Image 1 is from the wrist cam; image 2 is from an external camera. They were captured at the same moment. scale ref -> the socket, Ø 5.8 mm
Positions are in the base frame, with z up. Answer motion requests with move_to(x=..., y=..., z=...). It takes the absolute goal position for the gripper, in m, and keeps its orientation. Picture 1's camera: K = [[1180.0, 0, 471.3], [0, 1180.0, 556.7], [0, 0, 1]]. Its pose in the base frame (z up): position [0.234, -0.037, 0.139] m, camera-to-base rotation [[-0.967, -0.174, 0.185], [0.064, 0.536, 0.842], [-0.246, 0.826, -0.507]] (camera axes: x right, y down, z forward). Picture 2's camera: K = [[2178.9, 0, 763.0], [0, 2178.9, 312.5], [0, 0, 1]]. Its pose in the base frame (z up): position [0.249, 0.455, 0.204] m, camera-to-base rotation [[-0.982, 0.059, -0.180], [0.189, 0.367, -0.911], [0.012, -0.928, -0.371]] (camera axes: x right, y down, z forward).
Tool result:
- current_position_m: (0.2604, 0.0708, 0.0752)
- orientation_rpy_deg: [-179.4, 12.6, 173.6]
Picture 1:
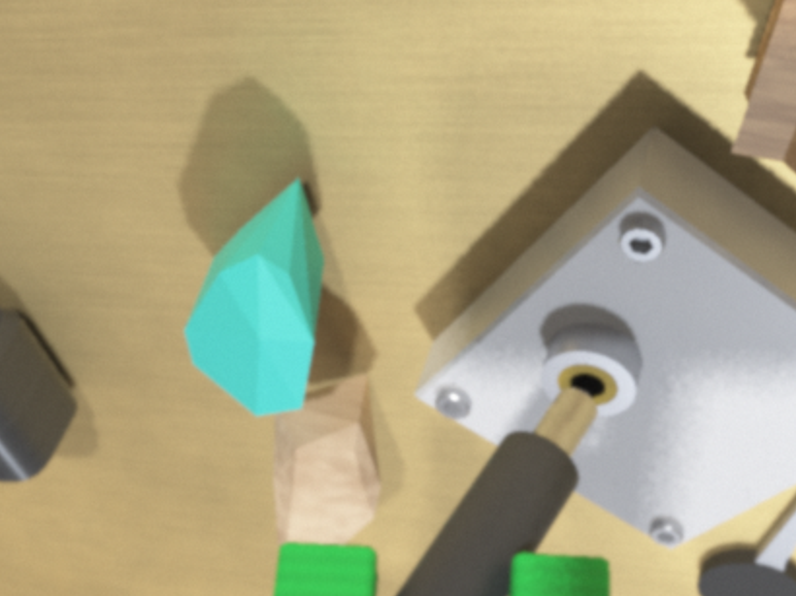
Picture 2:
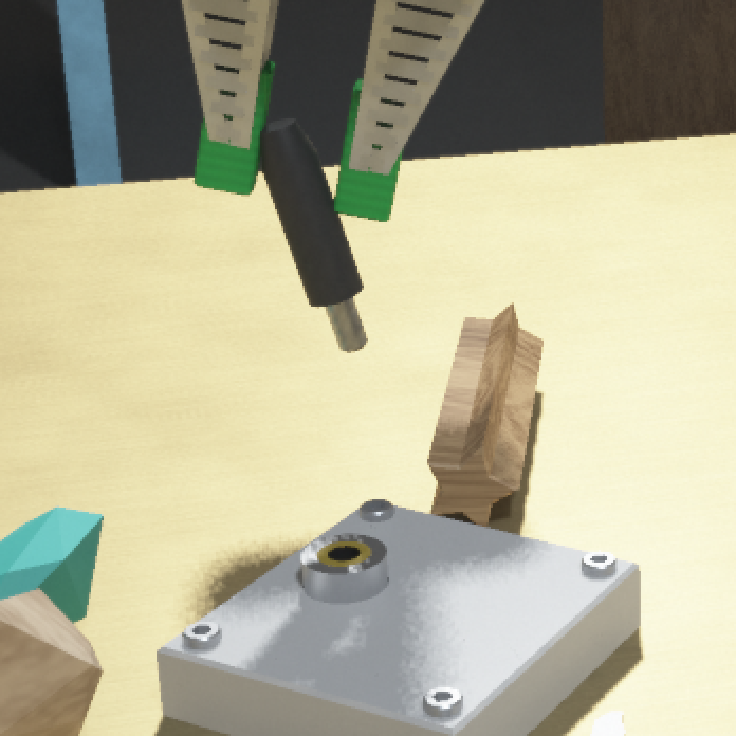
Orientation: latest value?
[-179.4, 12.6, 173.6]

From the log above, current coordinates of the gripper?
(0.2604, 0.0708, 0.0752)

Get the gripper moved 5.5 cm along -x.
move_to(x=0.2054, y=0.0708, z=0.0752)
